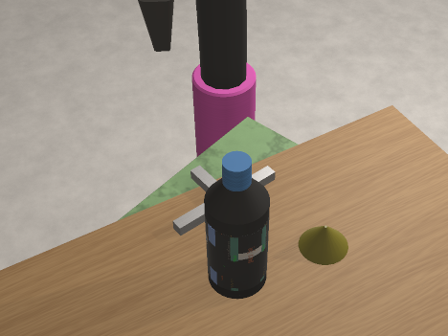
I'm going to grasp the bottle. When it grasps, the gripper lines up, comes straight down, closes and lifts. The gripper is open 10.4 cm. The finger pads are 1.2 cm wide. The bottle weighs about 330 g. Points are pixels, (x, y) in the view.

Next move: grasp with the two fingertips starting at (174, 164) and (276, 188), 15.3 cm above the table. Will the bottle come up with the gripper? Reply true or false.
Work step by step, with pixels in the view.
Way in: clear.
The fingers overlap it by 2.4 cm from their tips.
Width at the pads: 2.9 cm
Once gripped, the pads press on it head-on.
Weight: about 330 g
Center of mass: (237, 233), 0.1 cm horizontally from the middle of where it's gripped
The pads can hold that.
Answer: true
